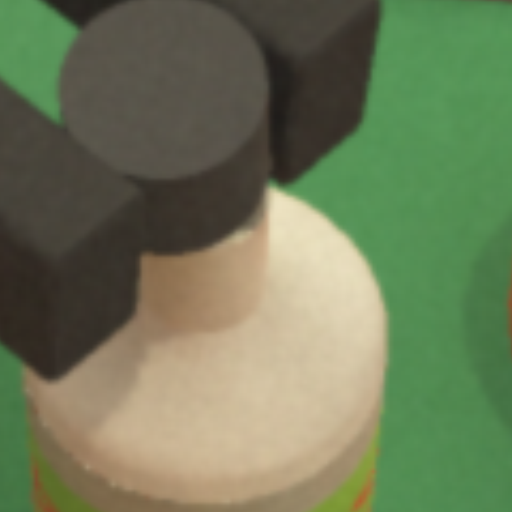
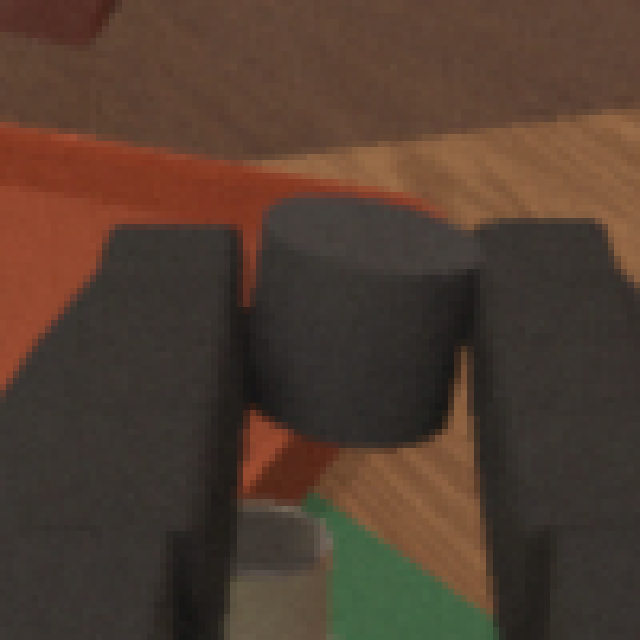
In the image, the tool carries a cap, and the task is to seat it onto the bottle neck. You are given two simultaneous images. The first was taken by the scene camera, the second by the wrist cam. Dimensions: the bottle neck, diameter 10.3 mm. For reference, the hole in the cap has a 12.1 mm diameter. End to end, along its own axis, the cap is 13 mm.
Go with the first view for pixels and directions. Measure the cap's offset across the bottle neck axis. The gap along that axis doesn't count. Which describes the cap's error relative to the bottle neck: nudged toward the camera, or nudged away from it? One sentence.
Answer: It's nudged toward the camera.

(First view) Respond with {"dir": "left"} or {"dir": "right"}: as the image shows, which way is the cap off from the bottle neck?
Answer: {"dir": "left"}

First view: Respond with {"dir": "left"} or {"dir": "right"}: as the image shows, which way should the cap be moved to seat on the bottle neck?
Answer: {"dir": "right"}

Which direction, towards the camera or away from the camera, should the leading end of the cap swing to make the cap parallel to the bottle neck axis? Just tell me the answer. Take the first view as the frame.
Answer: towards
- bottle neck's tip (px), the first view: (205, 194)
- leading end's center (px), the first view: (169, 167)
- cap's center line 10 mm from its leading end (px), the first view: (164, 103)
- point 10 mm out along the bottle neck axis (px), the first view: (205, 117)
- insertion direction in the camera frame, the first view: [0.03, 0.57, 0.82]
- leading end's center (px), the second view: (342, 403)
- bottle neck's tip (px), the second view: (259, 537)
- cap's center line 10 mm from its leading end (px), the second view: (367, 270)
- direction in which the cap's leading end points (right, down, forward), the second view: [-0.17, 0.96, 0.24]
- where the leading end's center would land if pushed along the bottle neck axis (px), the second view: (337, 530)
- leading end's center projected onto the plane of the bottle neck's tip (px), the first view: (170, 245)
